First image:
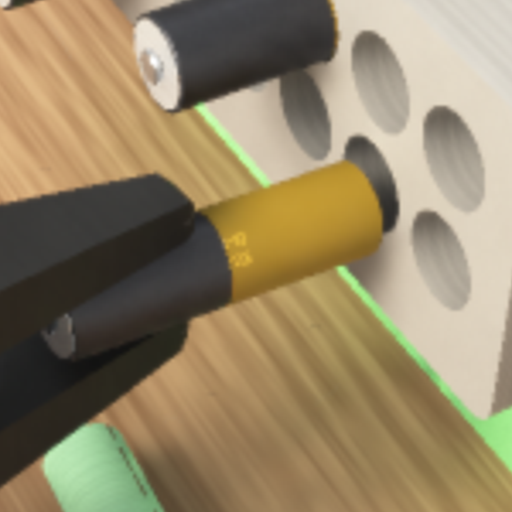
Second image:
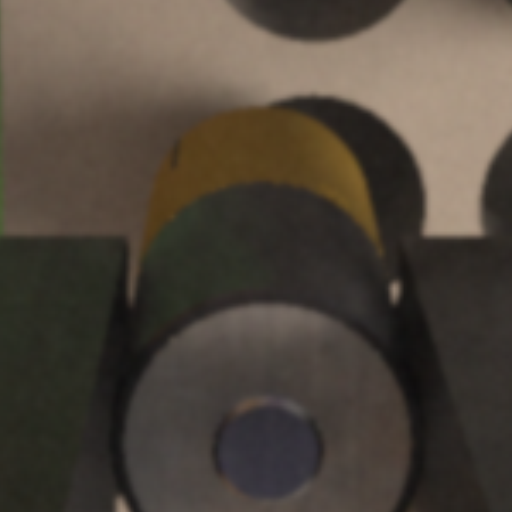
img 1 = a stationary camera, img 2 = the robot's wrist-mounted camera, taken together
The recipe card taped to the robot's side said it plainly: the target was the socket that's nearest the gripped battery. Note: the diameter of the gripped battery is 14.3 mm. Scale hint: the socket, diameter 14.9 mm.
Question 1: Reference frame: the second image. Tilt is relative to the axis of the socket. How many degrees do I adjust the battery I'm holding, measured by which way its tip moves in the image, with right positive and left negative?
2°

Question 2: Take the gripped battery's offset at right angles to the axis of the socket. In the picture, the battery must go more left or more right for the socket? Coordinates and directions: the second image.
More right

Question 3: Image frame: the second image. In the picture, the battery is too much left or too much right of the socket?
Too much left
